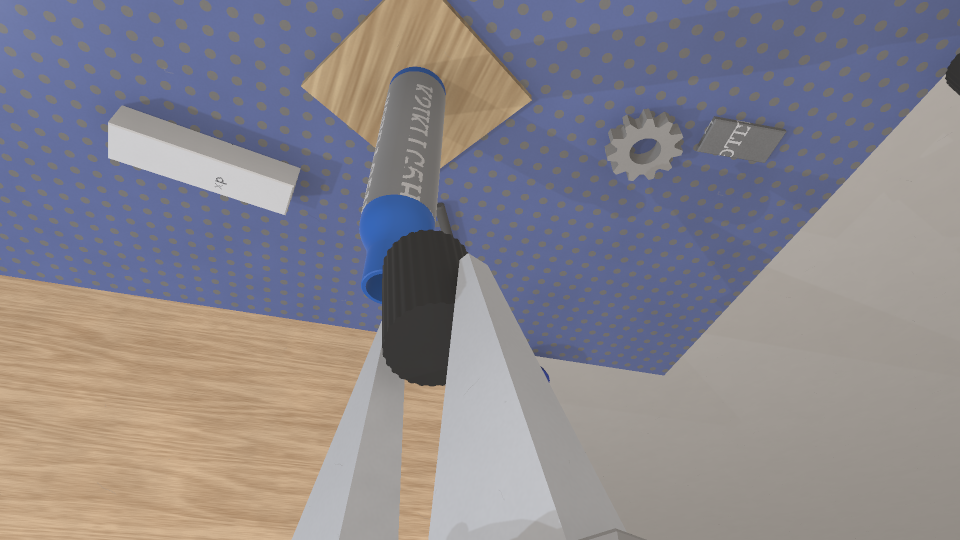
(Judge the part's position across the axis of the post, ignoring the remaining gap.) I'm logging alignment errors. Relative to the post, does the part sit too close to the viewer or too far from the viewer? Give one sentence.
It sits too close to the viewer.

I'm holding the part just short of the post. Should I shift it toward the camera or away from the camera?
I should shift it away from the camera.

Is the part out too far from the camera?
No

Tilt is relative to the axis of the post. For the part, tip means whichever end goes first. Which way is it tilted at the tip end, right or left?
left

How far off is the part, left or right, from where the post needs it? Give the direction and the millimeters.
9.8 mm right

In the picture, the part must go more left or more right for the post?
More left

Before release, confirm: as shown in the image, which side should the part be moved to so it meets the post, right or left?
Left

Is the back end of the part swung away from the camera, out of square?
No

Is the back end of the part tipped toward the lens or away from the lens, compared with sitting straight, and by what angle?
Toward the lens, 16°
